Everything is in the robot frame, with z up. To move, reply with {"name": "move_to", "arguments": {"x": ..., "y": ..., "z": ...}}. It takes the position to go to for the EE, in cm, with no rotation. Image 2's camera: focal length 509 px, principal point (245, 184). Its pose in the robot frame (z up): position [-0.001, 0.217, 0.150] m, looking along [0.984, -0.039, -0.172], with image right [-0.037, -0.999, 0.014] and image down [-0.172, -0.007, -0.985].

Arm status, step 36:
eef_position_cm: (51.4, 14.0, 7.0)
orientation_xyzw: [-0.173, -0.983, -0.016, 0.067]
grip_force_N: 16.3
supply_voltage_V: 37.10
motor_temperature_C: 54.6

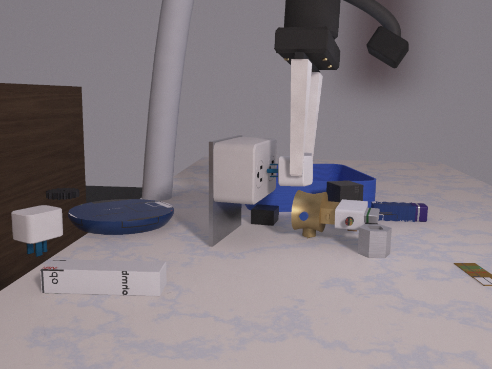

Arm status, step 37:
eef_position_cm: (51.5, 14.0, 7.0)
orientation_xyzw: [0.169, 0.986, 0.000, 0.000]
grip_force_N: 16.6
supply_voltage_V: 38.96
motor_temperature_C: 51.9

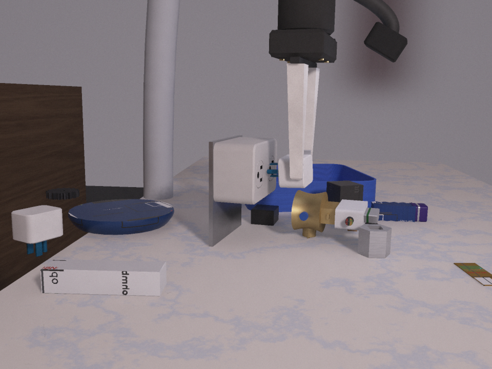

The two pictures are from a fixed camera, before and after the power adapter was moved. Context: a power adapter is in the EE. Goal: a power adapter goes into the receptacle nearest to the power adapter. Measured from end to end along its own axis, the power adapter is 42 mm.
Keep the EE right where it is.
{"name": "move_to", "arguments": {"x": 51.5, "y": 14.0, "z": 7.0}}
